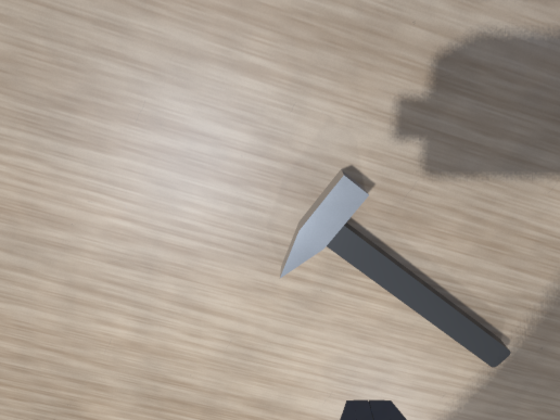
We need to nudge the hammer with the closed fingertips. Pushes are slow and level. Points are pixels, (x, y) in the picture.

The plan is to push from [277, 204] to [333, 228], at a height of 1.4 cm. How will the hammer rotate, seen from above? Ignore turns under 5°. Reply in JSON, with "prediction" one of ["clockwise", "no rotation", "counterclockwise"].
{"prediction": "no rotation"}
